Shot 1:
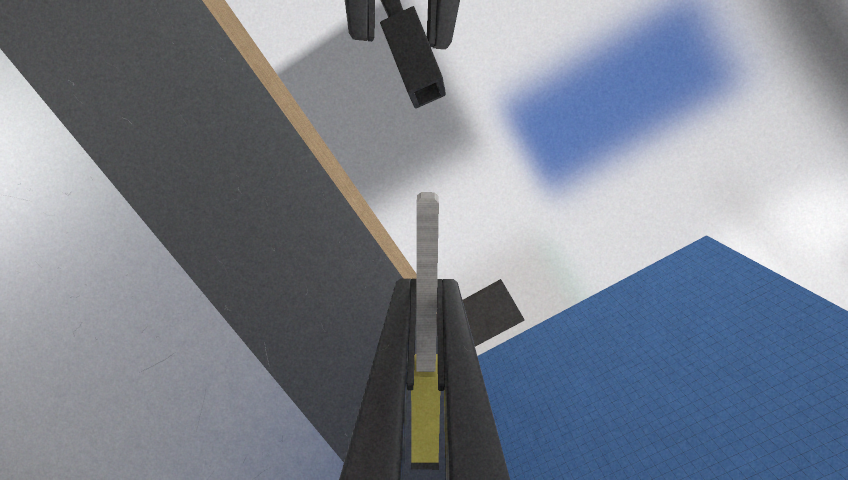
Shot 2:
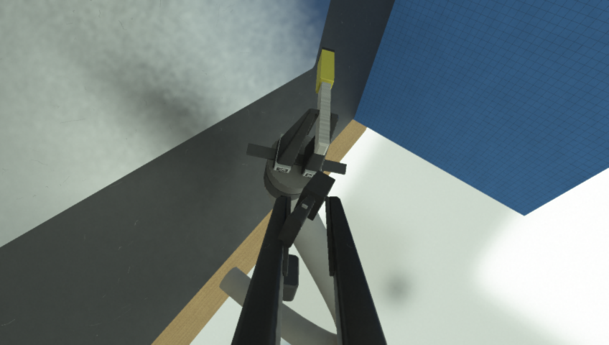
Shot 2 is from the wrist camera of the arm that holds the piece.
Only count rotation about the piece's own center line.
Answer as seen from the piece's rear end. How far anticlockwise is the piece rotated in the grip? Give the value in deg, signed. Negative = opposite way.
-23
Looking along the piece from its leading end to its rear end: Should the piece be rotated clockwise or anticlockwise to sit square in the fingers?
Clockwise
